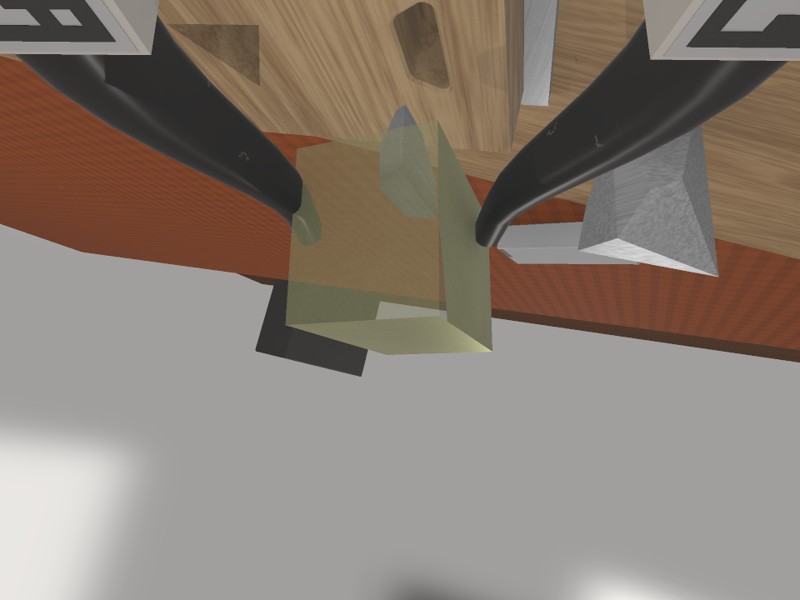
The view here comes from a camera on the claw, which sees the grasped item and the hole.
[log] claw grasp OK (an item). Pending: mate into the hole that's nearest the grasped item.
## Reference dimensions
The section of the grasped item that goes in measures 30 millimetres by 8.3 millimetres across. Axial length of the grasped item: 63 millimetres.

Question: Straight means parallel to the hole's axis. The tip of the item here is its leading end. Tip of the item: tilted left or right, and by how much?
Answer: Left by 12°
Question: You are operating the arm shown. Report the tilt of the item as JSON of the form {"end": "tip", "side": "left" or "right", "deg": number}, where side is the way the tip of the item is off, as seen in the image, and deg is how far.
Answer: {"end": "tip", "side": "left", "deg": 12}
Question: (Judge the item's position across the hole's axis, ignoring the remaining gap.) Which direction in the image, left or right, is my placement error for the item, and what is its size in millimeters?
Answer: Right, 1.0 mm
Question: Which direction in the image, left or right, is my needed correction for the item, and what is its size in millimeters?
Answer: Left, 1.0 mm
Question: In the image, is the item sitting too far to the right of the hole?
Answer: Yes
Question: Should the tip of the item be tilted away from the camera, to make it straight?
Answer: No
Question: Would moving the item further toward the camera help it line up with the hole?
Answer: Yes
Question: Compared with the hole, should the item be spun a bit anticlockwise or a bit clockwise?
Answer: clockwise
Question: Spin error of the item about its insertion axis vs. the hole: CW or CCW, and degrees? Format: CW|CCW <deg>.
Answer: CCW 7
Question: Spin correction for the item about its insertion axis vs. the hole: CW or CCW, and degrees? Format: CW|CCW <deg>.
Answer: CW 7
